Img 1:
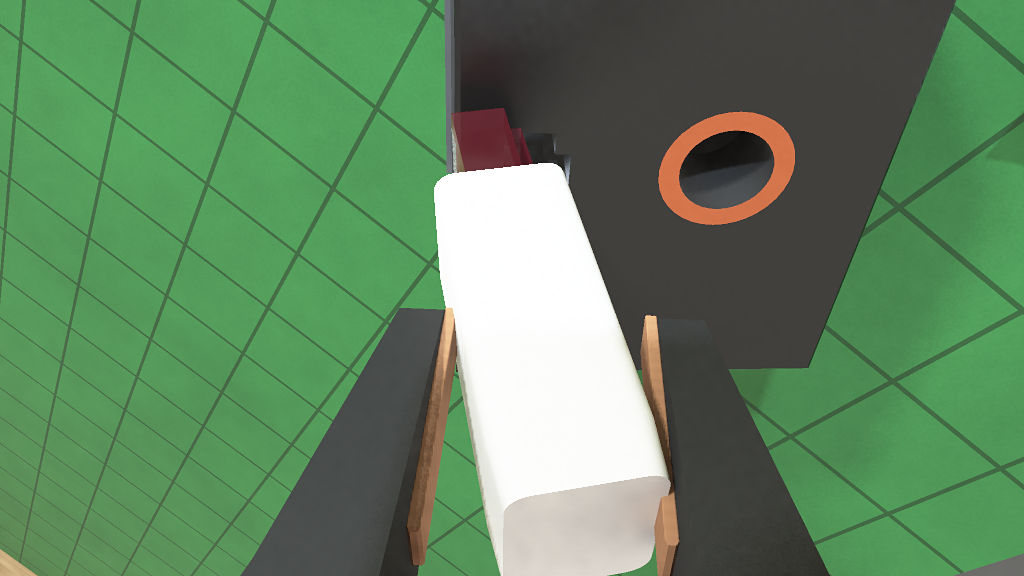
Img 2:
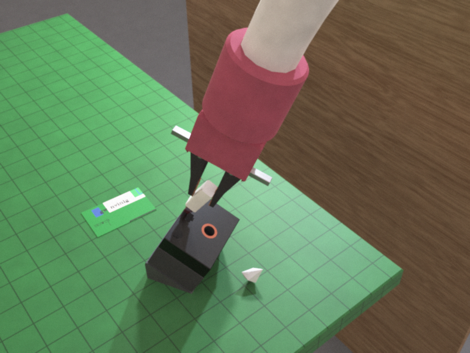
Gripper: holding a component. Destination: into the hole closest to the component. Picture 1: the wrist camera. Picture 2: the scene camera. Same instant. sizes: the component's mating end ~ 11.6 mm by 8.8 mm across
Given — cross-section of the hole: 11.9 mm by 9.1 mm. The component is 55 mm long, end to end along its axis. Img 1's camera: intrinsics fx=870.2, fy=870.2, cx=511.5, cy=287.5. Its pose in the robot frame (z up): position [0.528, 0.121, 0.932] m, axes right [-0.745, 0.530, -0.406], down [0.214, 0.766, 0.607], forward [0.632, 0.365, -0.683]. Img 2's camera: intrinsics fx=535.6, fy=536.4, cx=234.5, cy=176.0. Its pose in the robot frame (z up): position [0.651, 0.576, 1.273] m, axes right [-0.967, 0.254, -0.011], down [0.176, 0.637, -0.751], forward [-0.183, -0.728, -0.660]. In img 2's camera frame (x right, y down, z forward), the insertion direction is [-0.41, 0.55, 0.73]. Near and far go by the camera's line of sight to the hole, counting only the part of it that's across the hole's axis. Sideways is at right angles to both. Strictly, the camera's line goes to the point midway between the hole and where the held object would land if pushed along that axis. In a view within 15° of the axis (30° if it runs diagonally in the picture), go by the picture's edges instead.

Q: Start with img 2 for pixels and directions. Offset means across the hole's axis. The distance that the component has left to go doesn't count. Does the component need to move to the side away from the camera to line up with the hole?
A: No
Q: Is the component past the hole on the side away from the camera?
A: Yes
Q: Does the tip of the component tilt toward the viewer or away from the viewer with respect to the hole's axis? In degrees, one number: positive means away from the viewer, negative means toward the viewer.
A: 4
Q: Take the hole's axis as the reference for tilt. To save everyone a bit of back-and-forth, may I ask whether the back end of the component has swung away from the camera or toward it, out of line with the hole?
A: Toward
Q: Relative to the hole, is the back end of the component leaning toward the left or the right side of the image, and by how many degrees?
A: Toward the right side, 8 degrees
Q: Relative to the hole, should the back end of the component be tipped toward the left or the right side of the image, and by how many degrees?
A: Toward the left side, 8 degrees
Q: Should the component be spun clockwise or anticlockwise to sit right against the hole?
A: clockwise
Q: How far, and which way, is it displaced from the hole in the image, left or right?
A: 7 mm left
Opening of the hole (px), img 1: [528, 170]
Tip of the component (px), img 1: [478, 147]
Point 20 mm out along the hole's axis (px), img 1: [539, 267]
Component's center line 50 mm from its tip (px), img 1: [568, 485]
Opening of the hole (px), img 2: [189, 217]
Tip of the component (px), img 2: [187, 208]
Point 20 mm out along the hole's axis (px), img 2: [195, 208]
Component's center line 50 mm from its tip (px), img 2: [207, 190]
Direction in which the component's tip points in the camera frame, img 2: [-0.49, 0.43, 0.75]
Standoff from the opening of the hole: 3 mm
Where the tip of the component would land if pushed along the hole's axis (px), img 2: [186, 210]
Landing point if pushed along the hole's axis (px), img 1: [477, 133]
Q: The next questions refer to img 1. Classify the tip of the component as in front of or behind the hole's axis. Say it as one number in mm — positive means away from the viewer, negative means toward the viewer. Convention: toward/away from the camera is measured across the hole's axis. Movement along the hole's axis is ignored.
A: -6
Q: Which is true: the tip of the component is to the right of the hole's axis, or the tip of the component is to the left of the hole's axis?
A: Left
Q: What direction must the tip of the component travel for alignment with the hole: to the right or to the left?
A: Right
